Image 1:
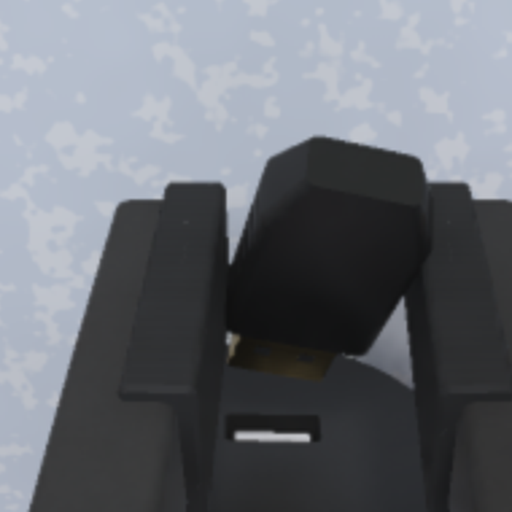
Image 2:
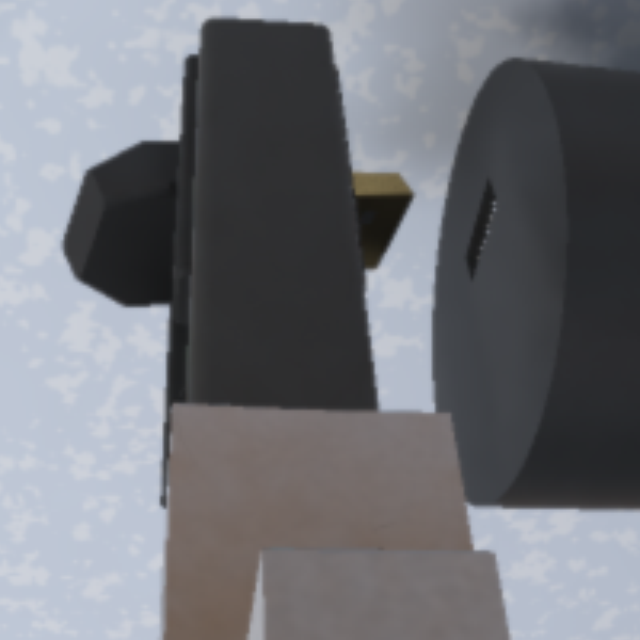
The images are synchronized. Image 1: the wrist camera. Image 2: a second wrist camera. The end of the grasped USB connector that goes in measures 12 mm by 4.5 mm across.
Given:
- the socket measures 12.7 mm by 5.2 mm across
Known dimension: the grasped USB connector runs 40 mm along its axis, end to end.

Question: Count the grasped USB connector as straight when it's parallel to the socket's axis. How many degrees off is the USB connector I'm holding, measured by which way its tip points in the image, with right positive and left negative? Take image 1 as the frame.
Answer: -11°

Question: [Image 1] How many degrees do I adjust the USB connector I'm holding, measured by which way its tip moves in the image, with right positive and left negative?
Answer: 11°

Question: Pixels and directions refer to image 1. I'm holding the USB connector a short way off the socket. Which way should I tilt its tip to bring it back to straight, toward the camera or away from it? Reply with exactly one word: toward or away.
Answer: toward

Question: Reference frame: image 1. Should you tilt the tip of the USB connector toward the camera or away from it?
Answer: toward

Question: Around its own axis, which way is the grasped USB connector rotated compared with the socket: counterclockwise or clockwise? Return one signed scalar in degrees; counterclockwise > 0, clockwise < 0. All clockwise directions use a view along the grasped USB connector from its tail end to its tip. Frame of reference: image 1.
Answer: -2

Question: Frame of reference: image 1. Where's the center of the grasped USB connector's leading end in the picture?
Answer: x=275, y=359

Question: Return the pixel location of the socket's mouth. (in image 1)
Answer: x=272, y=427

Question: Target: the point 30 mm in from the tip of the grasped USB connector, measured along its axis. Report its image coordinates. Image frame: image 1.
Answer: x=338, y=227

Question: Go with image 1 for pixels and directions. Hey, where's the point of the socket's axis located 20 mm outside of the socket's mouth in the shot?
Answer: x=277, y=305

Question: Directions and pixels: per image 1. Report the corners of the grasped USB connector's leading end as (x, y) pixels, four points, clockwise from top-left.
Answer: x=230, y=335, x=323, y=351, x=321, y=383, x=226, y=367

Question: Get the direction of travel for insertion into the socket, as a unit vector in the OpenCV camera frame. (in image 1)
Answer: [-0.05, 0.84, 0.54]

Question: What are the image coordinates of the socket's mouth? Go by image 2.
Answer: x=480, y=229

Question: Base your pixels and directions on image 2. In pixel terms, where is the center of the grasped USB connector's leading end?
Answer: x=388, y=221

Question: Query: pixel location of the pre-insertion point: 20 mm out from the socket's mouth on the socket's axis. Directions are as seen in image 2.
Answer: x=320, y=215

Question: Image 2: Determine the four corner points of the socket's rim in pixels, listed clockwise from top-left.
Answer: x=488, y=175, x=496, y=200, x=471, y=282, x=465, y=256

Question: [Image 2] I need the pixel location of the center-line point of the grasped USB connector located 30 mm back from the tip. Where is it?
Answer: x=167, y=224

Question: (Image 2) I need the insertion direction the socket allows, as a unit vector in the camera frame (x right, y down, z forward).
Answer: [0.99, 0.11, 0.09]

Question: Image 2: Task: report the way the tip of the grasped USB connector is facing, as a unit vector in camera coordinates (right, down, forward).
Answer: [0.86, 0.05, 0.51]

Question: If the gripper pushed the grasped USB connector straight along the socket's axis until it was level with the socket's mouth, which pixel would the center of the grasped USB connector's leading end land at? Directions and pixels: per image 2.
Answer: x=480, y=229

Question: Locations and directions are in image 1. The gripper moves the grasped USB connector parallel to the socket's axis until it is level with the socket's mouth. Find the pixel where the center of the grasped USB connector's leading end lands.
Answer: x=273, y=427
